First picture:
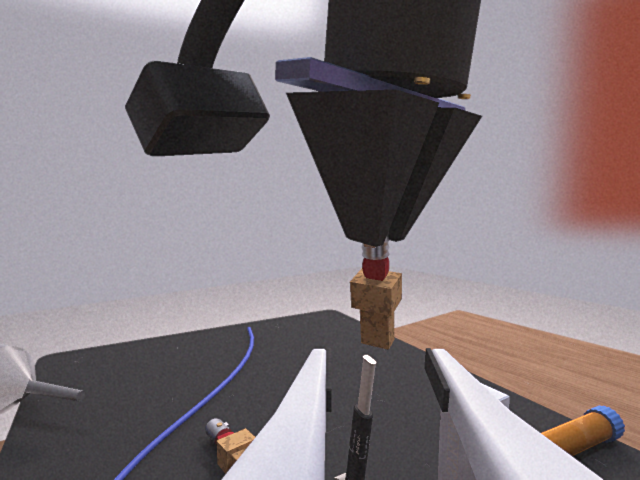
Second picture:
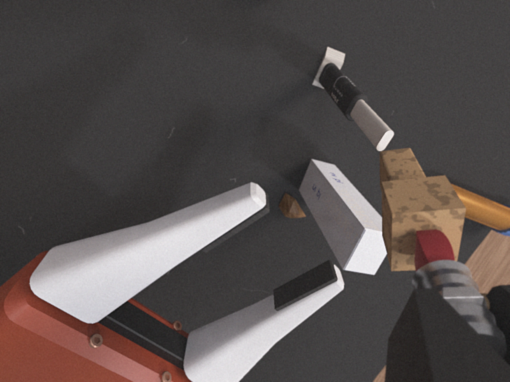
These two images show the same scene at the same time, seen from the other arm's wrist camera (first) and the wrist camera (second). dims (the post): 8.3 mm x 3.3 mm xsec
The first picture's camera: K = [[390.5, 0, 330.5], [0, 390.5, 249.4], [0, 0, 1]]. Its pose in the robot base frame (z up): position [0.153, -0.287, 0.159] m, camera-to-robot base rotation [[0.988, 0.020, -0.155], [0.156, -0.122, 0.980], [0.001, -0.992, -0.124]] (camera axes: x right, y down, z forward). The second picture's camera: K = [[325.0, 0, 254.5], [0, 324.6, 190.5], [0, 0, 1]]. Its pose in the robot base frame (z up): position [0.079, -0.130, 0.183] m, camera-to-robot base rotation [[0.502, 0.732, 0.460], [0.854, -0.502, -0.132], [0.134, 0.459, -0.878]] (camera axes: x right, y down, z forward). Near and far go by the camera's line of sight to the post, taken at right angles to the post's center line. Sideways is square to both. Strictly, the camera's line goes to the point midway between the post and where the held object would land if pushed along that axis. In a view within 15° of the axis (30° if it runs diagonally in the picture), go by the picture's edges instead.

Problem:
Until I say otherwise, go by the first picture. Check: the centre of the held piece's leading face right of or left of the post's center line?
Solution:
right
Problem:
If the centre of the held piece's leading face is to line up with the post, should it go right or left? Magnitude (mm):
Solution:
left, 3 mm
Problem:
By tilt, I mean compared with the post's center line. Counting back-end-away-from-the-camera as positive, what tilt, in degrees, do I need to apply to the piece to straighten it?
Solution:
10.2 degrees
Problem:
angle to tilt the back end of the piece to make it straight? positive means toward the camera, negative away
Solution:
-10.2°
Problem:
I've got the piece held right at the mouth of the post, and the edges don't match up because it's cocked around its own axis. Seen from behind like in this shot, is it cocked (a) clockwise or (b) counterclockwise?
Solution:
b
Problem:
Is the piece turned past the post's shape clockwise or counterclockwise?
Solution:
counterclockwise
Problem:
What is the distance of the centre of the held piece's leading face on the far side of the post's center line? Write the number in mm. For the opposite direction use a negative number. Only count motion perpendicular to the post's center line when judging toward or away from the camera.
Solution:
-3
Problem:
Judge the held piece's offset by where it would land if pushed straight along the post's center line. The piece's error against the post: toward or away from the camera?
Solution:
Toward
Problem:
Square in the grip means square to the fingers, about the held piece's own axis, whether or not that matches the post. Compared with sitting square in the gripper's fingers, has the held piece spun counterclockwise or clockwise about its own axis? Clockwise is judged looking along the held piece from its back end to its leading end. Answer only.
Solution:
counterclockwise
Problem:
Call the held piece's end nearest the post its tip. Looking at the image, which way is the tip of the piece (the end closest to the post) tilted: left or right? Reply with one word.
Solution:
right
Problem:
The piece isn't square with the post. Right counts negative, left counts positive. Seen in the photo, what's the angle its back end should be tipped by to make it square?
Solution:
-7.2°
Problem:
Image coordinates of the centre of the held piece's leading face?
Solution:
(377, 341)
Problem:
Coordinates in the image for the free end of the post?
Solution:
(369, 359)
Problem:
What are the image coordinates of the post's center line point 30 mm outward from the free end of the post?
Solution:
(376, 304)
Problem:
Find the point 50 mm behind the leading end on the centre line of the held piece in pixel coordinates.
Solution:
(375, 248)
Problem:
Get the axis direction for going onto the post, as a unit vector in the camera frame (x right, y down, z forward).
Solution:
[-0.08, 0.96, 0.26]
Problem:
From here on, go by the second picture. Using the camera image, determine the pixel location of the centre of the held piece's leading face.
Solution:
(394, 168)
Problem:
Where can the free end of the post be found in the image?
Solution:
(385, 140)
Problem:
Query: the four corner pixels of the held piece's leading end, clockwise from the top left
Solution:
(379, 151), (410, 147), (408, 184), (379, 187)
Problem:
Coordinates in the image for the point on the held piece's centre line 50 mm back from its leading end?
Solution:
(445, 290)
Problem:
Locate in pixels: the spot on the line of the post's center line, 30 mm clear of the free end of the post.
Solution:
(427, 190)
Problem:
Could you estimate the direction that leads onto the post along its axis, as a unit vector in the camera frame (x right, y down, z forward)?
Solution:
[-0.08, -0.59, 0.80]
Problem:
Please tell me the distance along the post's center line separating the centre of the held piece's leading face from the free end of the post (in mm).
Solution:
12 mm
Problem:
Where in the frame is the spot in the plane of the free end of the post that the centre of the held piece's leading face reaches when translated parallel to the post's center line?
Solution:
(380, 150)
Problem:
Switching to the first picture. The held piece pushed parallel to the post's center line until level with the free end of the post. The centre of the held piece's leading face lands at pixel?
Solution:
(375, 363)
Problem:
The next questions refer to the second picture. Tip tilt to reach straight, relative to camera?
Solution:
9.6° toward the camera.
